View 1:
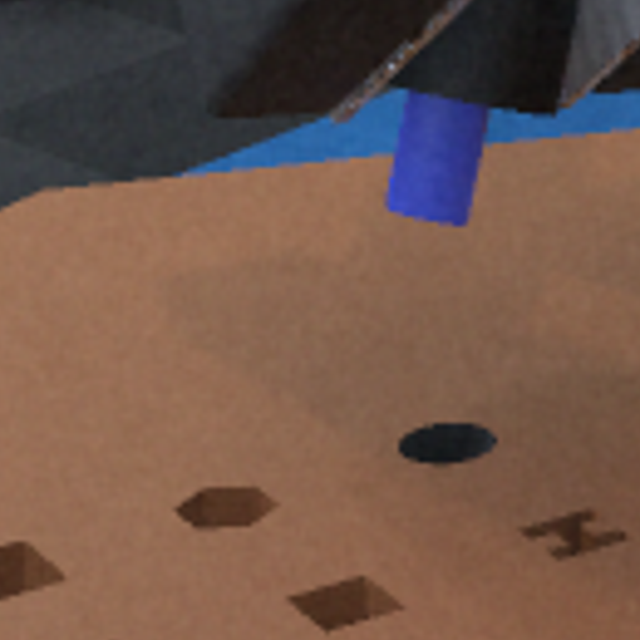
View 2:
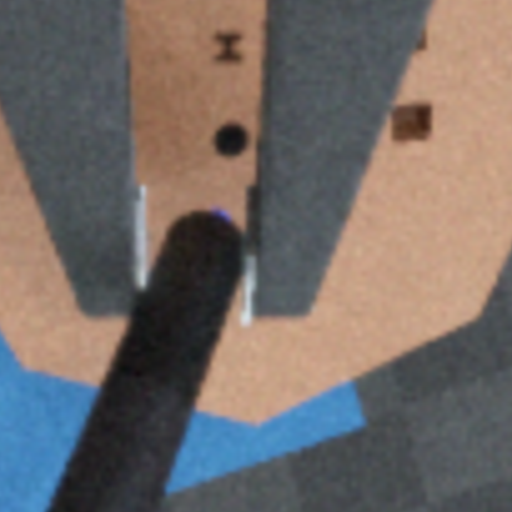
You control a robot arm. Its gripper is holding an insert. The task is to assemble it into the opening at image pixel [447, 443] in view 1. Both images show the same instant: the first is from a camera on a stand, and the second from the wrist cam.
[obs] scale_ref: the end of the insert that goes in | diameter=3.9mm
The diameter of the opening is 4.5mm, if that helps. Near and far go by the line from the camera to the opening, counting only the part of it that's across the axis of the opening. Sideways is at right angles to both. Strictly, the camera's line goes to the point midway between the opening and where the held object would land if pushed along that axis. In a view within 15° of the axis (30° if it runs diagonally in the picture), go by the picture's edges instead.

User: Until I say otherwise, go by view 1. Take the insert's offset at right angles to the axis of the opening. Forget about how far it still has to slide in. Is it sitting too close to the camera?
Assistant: No
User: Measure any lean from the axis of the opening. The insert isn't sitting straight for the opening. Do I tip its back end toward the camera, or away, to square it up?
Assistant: Toward
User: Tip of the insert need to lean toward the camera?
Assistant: No
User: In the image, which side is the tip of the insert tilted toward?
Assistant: Left
